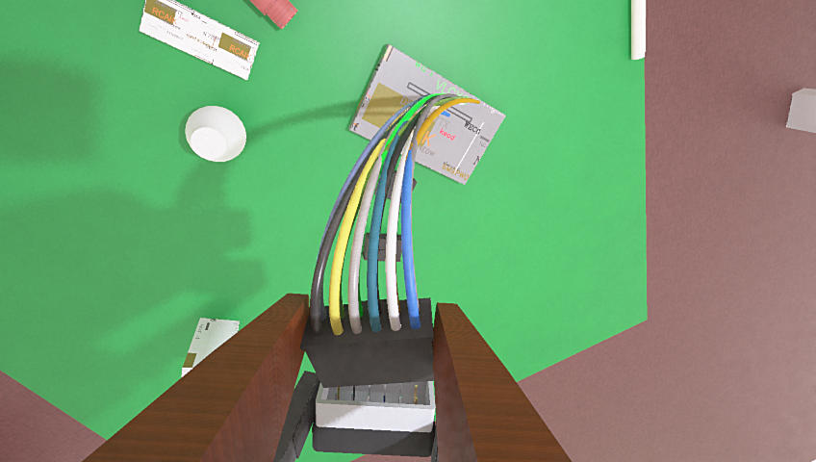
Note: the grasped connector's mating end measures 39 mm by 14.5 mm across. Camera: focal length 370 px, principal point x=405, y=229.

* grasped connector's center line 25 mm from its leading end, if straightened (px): x=384, y=306
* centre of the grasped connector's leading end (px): x=380, y=365
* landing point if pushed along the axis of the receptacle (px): x=378, y=392
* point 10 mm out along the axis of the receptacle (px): x=378, y=365
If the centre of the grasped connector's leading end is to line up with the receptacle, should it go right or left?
left
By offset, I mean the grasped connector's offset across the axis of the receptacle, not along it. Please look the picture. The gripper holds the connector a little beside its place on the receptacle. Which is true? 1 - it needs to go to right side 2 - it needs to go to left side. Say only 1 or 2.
2
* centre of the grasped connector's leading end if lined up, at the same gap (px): x=378, y=359
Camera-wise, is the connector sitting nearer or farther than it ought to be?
nearer
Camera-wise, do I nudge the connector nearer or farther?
farther
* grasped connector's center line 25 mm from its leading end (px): x=368, y=322
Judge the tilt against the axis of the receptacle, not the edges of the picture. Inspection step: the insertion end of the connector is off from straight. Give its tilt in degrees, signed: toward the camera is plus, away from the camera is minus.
-17°
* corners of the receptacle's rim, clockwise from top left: x=328, y=369, x=427, y=374, x=430, y=405, x=320, y=399
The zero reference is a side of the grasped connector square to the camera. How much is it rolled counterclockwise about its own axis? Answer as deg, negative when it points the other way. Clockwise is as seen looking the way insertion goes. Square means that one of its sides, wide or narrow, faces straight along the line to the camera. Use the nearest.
-17
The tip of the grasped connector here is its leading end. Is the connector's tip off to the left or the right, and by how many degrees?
The right, 11°
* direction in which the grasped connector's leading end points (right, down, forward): [0.11, 0.77, 0.63]
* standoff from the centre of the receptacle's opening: 12.8 mm
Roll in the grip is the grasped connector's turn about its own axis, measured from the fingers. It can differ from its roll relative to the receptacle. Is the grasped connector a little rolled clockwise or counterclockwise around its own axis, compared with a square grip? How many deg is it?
counterclockwise, 2 deg
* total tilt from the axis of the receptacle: 20 deg
